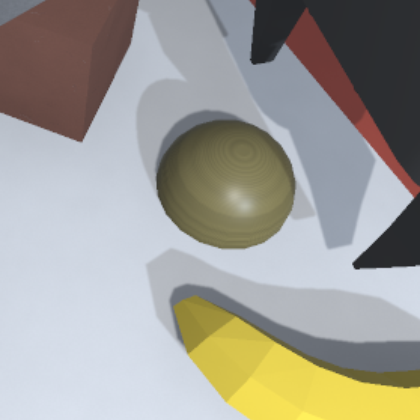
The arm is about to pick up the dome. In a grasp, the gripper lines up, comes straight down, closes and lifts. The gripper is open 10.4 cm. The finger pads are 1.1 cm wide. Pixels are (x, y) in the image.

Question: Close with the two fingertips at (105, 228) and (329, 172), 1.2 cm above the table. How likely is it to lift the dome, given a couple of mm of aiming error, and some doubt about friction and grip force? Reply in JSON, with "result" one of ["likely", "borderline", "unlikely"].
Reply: {"result": "borderline"}
